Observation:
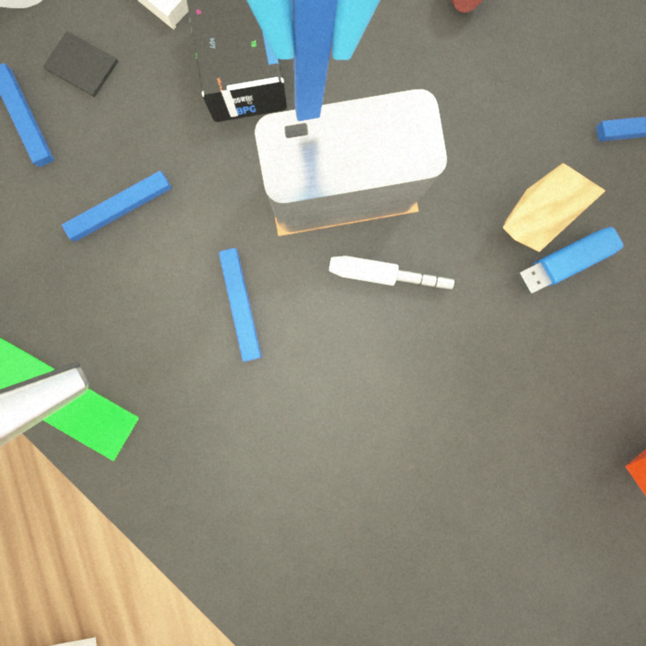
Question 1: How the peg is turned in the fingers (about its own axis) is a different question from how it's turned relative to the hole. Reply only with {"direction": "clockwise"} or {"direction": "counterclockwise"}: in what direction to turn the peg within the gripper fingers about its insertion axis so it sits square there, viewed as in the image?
{"direction": "clockwise"}

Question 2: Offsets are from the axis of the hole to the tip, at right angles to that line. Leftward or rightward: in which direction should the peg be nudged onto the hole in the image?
Leftward

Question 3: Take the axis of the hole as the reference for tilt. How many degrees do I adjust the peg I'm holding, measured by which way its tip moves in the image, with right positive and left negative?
2.0°

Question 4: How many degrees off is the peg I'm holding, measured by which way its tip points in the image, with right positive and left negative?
-2.0°

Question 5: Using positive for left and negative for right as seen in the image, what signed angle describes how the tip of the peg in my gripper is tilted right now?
2.0°

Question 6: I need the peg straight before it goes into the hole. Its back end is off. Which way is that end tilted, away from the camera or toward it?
Toward the camera.
